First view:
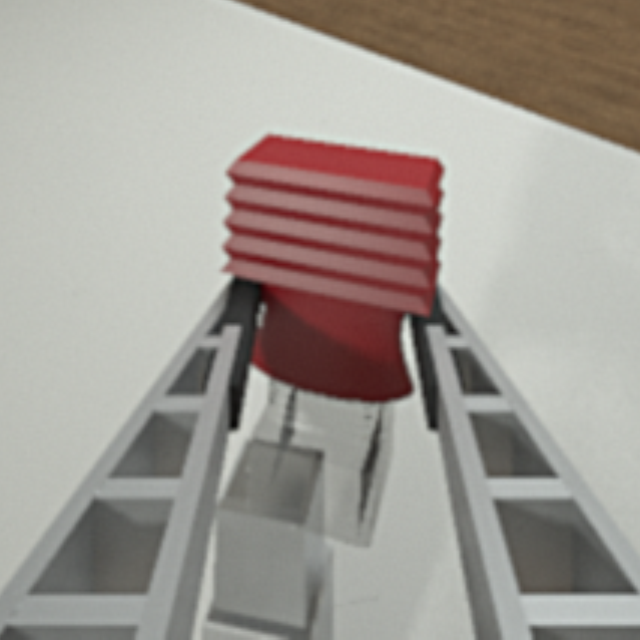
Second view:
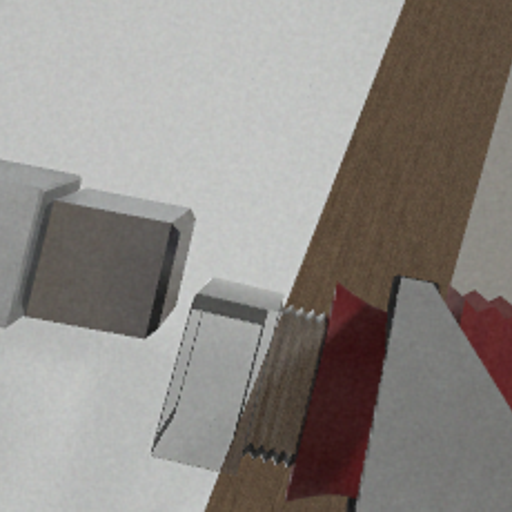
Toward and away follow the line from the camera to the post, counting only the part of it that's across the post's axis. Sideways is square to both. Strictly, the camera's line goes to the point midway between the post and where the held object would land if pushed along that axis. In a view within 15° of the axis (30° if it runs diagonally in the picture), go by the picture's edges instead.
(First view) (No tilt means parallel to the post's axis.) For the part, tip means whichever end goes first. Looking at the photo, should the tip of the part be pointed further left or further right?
It should be pointed further right.

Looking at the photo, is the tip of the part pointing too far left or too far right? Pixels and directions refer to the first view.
It's pointing too far left.

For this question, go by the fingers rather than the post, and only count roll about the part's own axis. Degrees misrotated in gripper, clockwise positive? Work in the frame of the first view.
+16°

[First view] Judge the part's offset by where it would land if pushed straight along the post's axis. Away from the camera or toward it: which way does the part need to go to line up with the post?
away

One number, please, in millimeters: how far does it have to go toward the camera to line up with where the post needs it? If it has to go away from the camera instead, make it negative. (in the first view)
-9.7 mm

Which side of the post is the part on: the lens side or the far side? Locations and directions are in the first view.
the lens side

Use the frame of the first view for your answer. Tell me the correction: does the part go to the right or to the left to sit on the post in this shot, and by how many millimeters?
To the left, 11.7 millimeters

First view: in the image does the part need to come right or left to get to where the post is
left

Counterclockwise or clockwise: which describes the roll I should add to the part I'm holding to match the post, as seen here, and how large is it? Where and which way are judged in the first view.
Counterclockwise, 5°.

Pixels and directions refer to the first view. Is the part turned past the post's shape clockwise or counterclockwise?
clockwise
